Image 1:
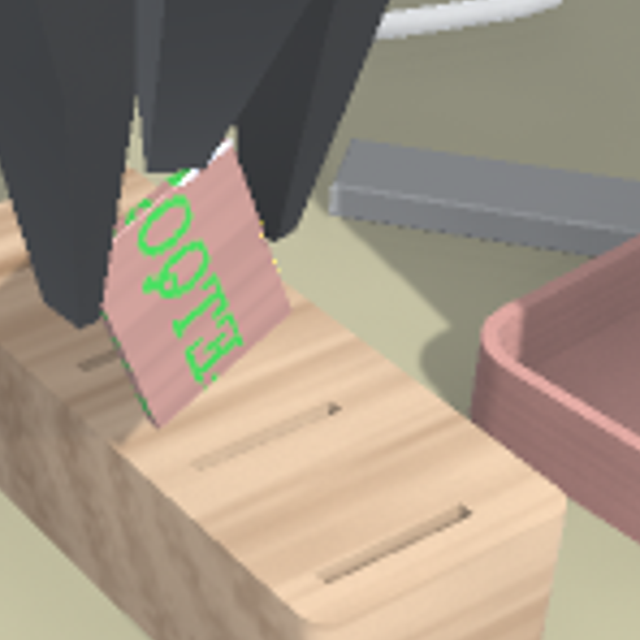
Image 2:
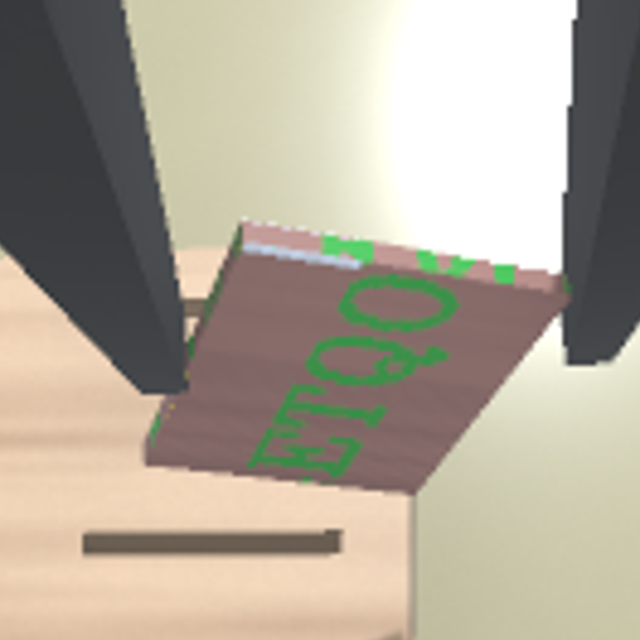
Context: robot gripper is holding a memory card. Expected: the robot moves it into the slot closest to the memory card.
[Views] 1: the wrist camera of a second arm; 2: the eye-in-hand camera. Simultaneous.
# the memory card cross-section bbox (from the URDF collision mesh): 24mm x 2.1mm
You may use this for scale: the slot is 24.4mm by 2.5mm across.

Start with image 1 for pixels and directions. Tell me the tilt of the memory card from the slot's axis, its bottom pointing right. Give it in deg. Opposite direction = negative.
17

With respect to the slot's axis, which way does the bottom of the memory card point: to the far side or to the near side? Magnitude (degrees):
far side, 14°

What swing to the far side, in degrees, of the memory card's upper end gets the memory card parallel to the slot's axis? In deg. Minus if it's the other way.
14

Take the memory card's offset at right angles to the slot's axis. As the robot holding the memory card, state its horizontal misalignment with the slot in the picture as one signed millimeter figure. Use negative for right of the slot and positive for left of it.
+6.4 mm

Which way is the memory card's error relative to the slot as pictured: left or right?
Left

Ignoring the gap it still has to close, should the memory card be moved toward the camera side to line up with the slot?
No

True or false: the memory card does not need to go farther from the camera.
False

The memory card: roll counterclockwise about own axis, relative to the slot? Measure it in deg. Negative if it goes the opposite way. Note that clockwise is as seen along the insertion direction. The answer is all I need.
4

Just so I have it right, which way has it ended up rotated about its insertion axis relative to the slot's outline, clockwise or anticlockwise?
Anticlockwise

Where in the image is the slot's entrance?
[265, 435]

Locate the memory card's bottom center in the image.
[221, 368]

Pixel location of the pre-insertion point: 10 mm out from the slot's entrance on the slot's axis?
[269, 376]

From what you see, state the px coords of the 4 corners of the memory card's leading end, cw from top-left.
[149, 423], [282, 306], [293, 313], [159, 431]

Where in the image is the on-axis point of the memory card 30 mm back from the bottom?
[156, 209]

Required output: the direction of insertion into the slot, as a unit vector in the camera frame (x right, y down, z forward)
[0.02, 0.77, 0.63]

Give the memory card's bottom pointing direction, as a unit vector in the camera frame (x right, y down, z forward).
[0.33, 0.59, 0.73]

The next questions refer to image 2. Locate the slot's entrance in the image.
[212, 543]

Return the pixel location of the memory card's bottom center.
[282, 471]

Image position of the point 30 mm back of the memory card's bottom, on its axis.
[402, 275]

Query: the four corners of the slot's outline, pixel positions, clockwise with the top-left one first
[83, 532], [343, 530], [342, 554], [81, 556]

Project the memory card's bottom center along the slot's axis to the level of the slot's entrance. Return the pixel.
[296, 546]

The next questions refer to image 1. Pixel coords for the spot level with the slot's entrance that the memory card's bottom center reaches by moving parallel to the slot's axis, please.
[217, 454]
